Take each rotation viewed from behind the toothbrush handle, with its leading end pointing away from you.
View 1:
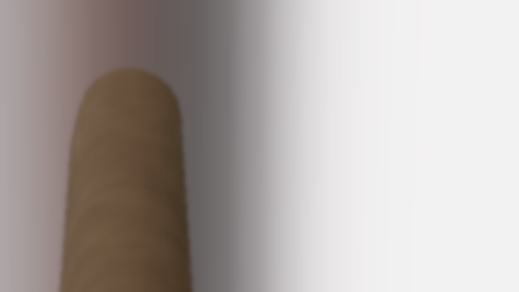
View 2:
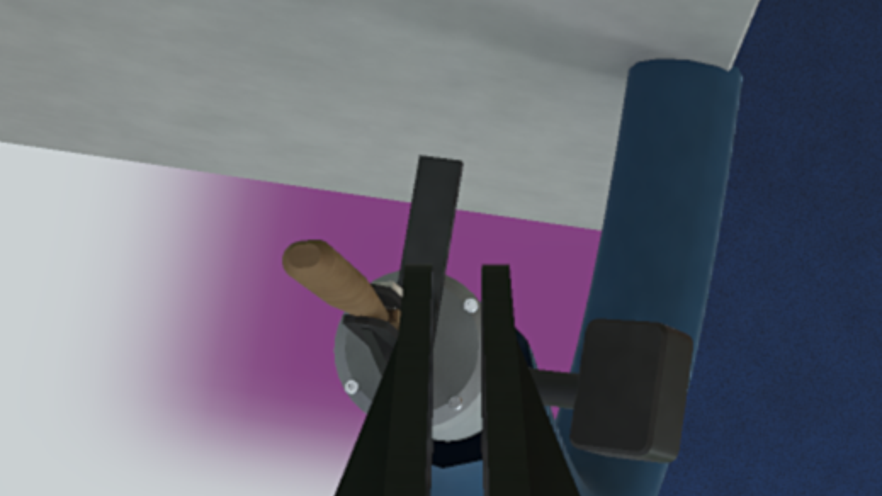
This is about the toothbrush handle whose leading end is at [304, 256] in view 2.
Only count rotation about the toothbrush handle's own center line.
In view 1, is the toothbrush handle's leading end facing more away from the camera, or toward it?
Away
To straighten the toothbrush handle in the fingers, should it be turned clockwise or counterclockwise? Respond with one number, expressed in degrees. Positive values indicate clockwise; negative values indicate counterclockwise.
-13
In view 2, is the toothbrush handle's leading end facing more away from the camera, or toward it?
Toward
